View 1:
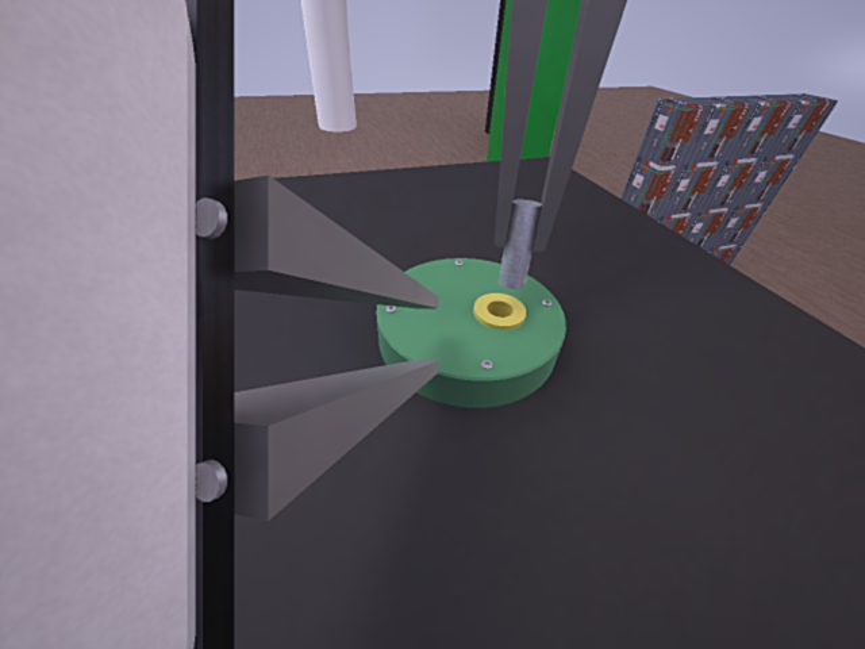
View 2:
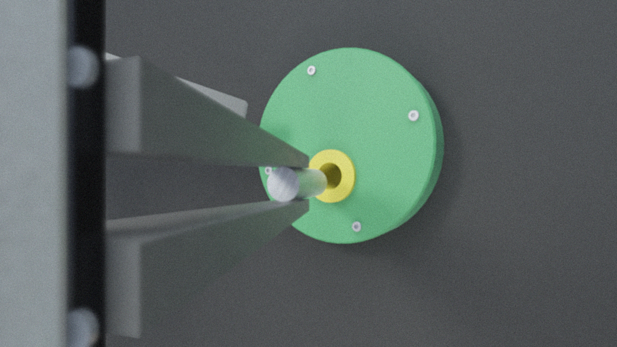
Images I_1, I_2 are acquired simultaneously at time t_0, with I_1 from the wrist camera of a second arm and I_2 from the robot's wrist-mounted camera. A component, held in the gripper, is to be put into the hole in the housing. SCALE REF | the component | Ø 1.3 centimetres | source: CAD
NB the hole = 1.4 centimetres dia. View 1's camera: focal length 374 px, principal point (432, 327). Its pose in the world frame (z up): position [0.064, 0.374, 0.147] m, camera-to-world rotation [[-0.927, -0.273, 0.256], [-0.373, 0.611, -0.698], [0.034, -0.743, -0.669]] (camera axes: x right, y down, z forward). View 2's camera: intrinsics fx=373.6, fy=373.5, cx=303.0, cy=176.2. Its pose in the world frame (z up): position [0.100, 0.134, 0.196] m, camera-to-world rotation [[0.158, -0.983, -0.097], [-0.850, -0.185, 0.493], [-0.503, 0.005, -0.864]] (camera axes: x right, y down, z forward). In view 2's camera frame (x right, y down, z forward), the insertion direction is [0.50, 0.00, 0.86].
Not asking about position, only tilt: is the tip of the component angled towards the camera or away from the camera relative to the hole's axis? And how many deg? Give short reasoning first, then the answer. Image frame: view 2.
If it were straight, the component would be seen about 29° from end-on
It's seen about 17° from end-on
Its tail end leans 29 - 17 = 12° towards the camera, so its tip points away from the camera
=> 12° away
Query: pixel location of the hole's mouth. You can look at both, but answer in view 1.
(500, 308)
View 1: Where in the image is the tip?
(511, 284)
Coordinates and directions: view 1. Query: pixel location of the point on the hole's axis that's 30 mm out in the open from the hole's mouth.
(509, 259)
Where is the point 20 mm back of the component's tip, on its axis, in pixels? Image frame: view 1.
(519, 244)
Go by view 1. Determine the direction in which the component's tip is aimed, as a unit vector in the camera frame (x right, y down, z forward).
[-0.07, 0.86, 0.51]
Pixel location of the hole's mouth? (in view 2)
(329, 176)
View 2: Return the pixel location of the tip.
(313, 182)
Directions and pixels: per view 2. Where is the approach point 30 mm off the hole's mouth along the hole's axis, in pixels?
(299, 176)
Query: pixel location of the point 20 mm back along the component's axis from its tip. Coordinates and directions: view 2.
(299, 183)
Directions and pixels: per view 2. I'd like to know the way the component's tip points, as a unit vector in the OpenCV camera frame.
[0.32, 0.00, 0.95]
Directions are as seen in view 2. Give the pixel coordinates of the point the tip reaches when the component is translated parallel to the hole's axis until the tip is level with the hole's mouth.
(329, 182)
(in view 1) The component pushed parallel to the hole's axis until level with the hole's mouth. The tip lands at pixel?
(506, 309)
